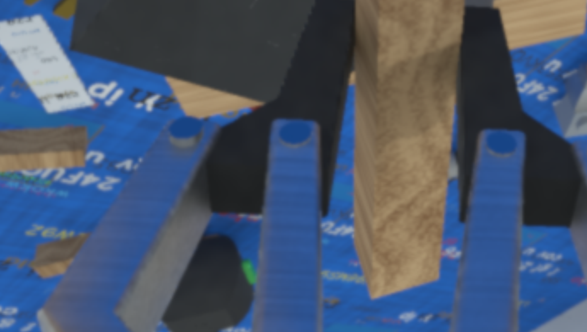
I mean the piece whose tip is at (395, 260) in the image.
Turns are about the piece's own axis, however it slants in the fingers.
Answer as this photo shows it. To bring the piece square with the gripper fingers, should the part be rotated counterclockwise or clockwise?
clockwise
